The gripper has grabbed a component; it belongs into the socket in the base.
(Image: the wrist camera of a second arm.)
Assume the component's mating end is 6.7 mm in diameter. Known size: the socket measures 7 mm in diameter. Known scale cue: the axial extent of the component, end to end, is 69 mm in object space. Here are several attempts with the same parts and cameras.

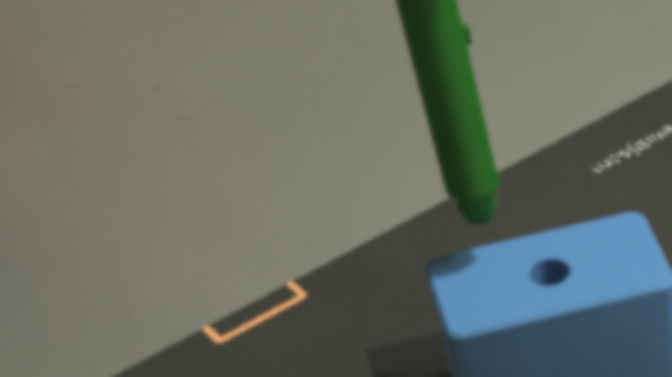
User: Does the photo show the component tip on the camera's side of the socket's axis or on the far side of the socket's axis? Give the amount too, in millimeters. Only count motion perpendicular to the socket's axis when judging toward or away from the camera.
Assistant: 6.6 mm to the far side
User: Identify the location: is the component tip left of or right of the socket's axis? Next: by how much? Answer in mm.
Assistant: 9.7 mm left
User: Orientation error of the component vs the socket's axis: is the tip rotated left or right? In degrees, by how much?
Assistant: 2° right
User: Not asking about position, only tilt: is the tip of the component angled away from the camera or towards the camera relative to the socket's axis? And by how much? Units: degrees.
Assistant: 9° towards

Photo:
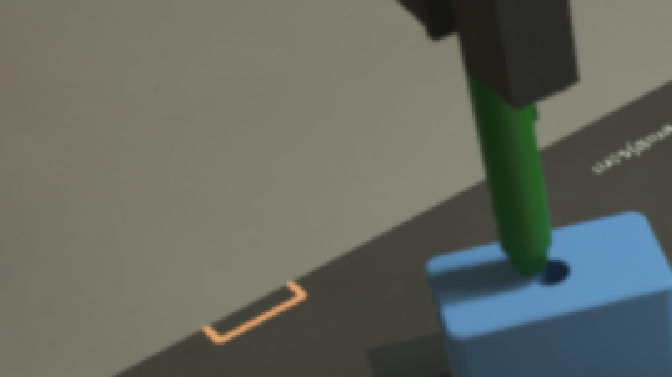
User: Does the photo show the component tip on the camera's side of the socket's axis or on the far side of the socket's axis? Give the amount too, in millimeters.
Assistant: 1.1 mm to the far side
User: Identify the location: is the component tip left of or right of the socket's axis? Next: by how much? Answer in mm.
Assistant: 3.0 mm left
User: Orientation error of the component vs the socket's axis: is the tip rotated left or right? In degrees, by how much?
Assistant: 0°
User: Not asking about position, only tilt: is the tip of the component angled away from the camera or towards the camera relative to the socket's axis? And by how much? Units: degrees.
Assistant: 2° away

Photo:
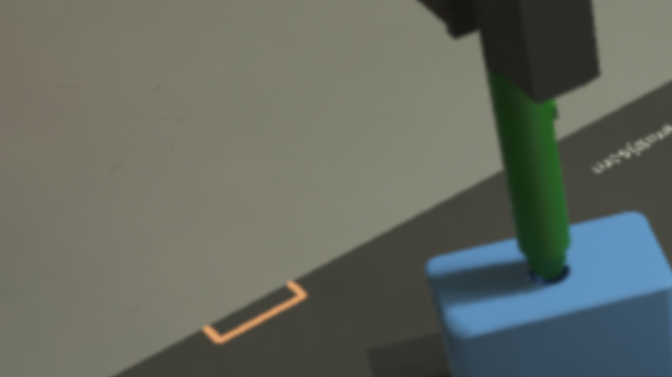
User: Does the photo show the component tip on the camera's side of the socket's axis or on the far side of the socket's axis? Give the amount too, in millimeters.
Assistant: 0.0 mm
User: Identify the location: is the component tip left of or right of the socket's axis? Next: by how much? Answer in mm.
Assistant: 0.0 mm
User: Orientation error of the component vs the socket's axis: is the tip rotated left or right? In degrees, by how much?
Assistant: 0°
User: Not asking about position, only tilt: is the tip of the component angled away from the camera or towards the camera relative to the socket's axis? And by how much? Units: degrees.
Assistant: 0°

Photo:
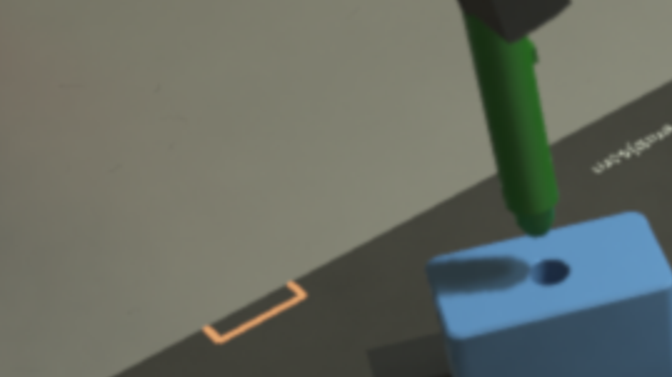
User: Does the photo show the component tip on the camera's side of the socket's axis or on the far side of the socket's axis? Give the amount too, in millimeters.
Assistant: 1.3 mm to the far side
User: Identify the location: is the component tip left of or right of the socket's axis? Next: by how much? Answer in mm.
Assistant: 0.8 mm left
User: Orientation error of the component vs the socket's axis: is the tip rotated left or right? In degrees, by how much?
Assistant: 2° right
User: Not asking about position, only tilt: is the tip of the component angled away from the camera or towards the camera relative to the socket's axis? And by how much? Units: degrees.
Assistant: 4° towards

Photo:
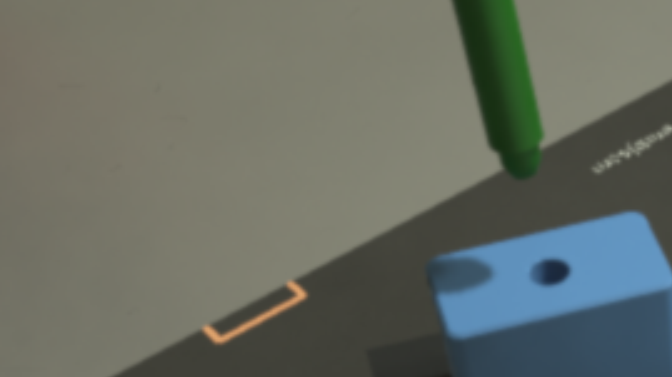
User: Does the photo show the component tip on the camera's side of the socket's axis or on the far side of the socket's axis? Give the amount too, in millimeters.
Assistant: 2.3 mm to the far side
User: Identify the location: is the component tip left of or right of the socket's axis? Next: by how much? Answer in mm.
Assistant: 1.4 mm left
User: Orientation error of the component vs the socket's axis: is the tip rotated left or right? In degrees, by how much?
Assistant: 3° right
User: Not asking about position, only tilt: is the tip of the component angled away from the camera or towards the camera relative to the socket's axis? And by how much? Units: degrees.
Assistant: 7° towards

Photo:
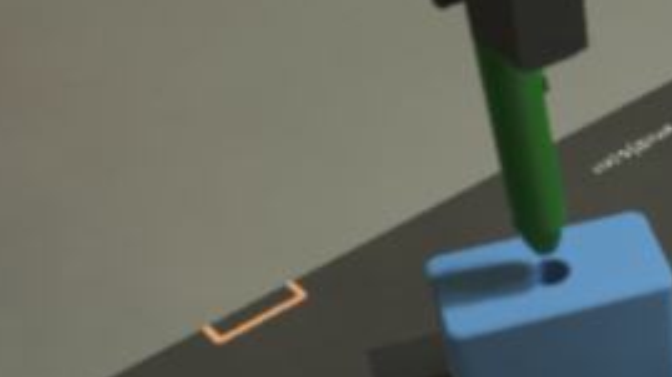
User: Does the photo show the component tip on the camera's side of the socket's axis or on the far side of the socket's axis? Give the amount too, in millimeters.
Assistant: 0.0 mm
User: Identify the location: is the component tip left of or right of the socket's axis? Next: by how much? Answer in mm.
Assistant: 0.1 mm left
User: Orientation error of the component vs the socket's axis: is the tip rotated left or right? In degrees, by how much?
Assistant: 2° right
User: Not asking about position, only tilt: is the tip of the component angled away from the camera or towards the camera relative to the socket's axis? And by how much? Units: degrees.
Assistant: 1° away

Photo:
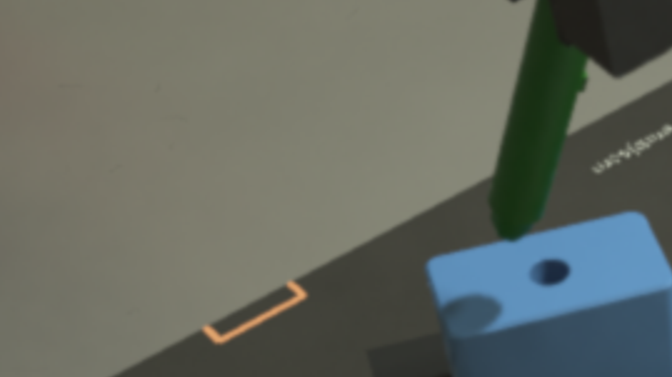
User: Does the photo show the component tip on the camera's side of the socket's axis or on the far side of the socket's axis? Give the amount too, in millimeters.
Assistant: 6.1 mm to the camera's side
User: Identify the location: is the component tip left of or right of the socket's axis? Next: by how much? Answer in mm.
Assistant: 5.4 mm left
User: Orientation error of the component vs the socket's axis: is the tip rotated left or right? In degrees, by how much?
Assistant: 19° left
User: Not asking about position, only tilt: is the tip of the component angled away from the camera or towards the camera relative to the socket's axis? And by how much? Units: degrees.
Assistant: 7° away

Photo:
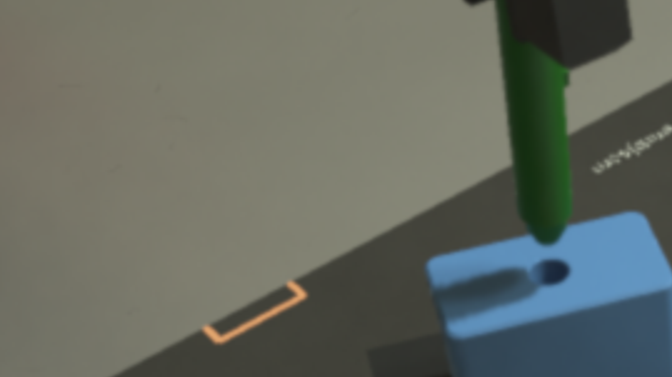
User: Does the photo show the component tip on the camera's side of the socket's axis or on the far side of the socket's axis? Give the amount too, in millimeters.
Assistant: 1.2 mm to the camera's side
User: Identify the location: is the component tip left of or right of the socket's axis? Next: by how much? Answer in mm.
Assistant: 0.7 mm right
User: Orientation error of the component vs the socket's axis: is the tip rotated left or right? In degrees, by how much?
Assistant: 3° left
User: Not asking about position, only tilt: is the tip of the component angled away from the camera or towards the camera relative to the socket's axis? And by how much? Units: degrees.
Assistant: 4° away
